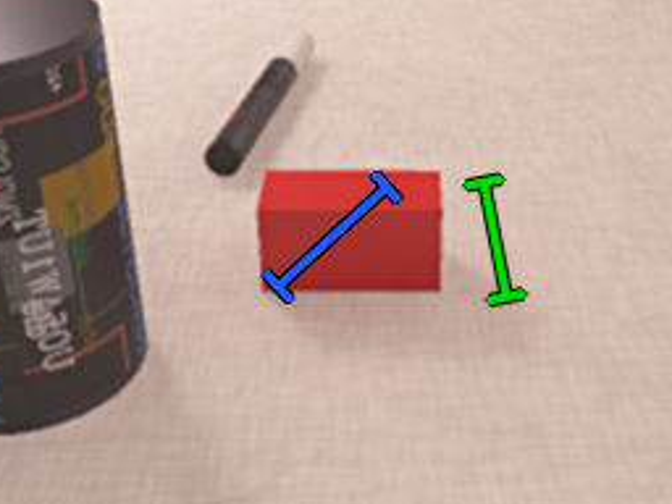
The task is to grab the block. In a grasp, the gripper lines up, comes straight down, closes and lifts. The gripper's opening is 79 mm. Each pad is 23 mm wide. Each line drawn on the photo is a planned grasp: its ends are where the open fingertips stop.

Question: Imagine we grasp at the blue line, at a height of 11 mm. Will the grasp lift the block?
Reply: Yes.
